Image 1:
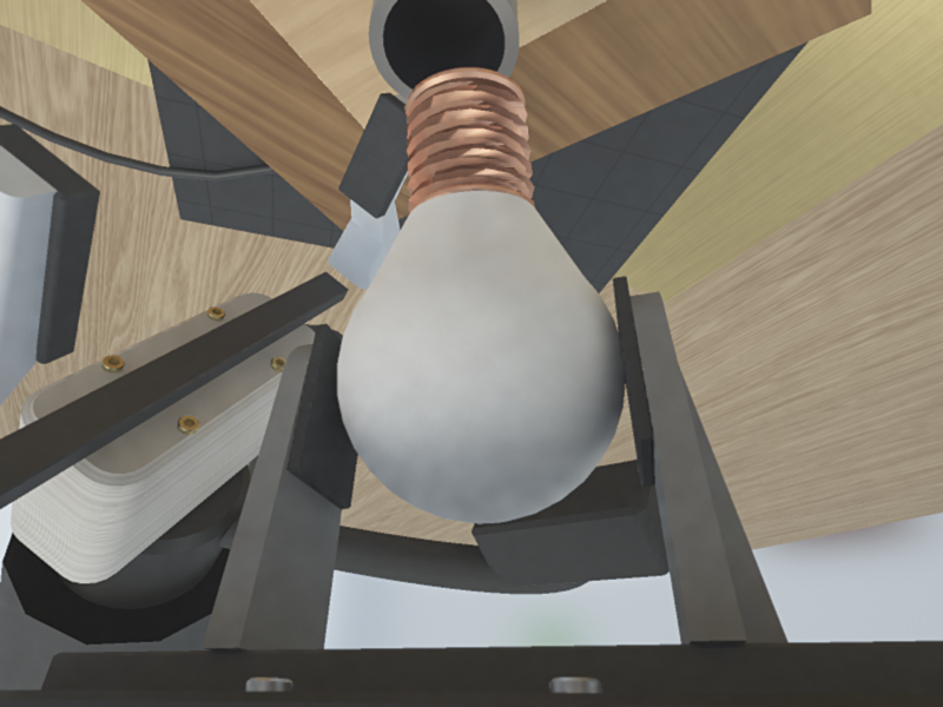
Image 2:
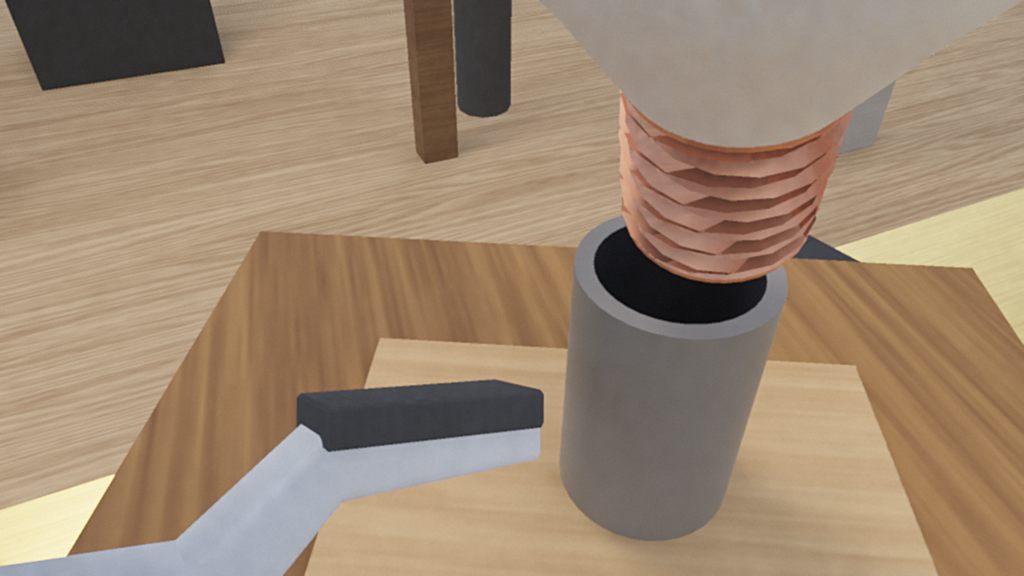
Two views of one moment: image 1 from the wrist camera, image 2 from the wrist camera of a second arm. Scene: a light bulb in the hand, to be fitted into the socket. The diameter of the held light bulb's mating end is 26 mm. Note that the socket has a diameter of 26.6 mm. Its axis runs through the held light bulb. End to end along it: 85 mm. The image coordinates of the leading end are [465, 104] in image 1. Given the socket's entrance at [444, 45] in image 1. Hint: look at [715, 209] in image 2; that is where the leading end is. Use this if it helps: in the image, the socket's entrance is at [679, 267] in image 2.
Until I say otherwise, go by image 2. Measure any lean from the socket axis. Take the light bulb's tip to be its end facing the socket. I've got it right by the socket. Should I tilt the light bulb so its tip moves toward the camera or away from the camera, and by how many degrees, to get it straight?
Tip toward the camera, 19°
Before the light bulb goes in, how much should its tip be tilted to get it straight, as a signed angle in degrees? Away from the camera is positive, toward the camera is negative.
-19°
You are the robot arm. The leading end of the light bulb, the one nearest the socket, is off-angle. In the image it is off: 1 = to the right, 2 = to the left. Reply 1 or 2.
1
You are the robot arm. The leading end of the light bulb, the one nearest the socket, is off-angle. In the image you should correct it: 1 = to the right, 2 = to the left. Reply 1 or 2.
2
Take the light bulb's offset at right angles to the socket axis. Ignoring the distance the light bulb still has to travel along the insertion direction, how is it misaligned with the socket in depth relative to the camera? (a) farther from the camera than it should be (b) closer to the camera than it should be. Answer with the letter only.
b
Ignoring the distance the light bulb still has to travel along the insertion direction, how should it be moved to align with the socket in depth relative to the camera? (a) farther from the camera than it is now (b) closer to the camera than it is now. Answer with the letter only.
a
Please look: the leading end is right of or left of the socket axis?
Right
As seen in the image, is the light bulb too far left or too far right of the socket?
Too far right
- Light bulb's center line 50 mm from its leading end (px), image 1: [478, 336]
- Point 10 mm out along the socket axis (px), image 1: [442, 74]
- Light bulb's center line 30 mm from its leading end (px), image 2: [743, 26]
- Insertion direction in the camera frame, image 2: [-0.01, 0.78, 0.63]
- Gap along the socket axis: 14.6 mm
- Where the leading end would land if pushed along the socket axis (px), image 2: [698, 291]
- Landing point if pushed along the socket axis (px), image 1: [466, 62]
